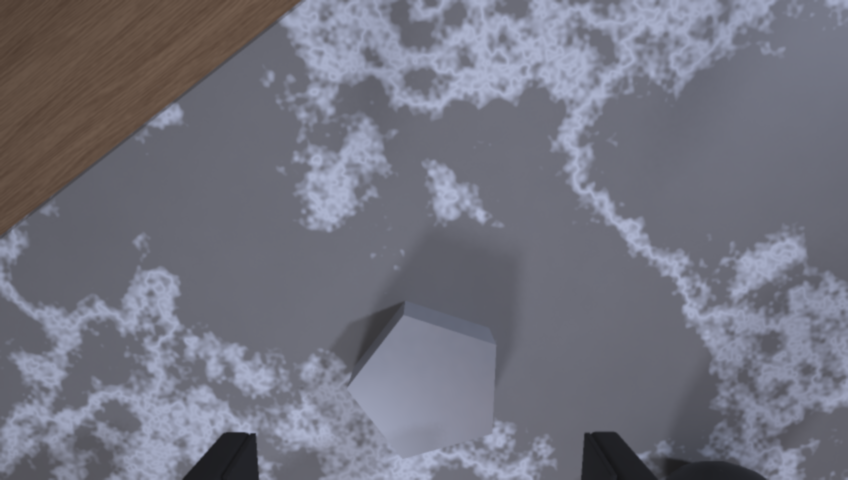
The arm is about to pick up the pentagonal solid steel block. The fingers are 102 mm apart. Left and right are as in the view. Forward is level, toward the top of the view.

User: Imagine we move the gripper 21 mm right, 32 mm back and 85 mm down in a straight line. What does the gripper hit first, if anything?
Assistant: The table
